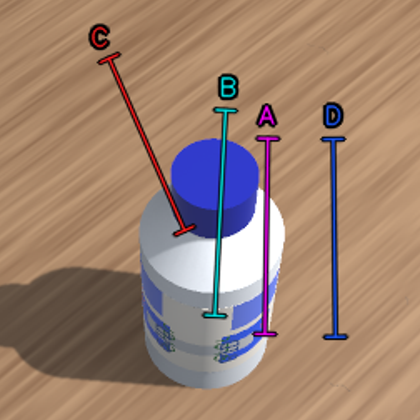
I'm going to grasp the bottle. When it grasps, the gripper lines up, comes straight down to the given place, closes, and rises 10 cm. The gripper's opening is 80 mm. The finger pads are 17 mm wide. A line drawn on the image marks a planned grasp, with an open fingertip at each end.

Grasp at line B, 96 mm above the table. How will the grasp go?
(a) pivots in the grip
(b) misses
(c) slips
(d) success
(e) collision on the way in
d
